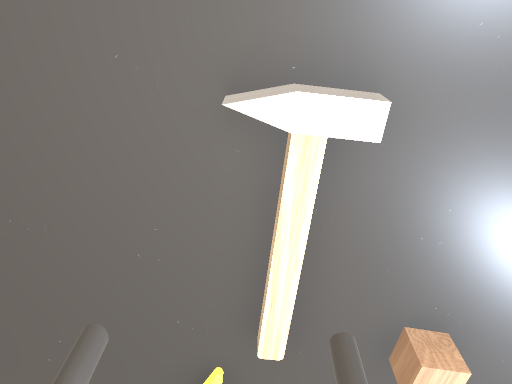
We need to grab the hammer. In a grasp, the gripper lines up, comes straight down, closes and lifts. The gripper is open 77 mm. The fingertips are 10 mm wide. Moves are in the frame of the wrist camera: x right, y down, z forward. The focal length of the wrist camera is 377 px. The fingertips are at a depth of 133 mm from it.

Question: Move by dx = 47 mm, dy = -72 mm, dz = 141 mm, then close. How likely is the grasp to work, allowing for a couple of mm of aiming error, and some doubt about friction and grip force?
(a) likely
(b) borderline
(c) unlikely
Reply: a

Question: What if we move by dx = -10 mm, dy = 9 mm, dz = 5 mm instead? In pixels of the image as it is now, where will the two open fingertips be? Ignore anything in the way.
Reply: (86, 352) and (297, 359)

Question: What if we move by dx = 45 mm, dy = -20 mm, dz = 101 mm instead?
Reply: (245, 239) and (370, 243)
